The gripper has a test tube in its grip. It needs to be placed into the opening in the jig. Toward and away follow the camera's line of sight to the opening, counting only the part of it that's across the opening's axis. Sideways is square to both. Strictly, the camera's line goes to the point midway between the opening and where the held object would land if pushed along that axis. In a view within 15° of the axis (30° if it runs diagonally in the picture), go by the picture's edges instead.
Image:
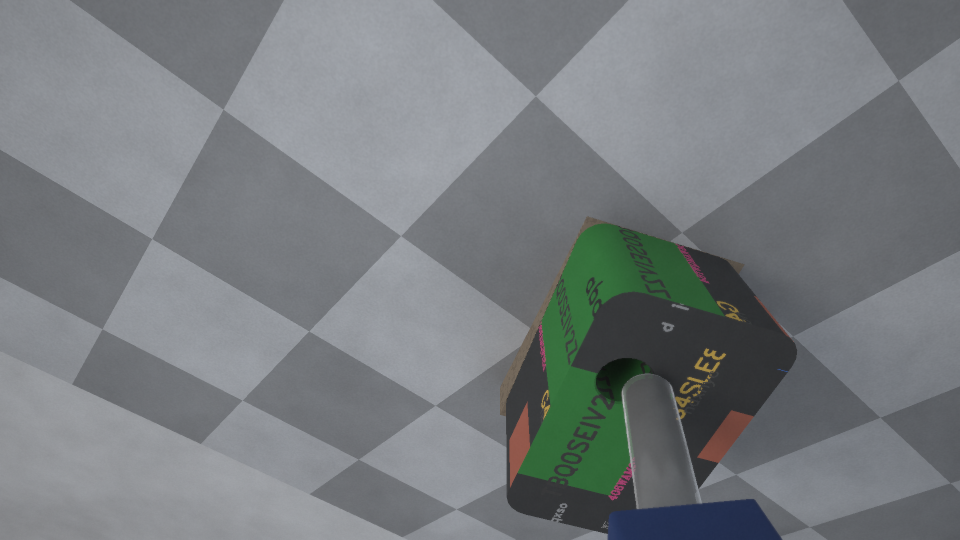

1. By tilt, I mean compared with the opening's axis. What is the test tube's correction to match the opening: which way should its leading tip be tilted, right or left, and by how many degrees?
Left, 6.0 degrees

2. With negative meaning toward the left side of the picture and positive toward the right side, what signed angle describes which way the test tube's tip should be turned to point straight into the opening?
-6.0°

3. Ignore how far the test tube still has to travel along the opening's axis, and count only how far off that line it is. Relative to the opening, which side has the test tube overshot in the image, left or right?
Right

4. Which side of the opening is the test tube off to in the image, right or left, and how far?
Right, 4.2 mm

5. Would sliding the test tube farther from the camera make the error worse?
Yes

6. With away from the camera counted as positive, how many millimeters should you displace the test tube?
-3.9 mm

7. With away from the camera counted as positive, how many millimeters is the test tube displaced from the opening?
3.9 mm
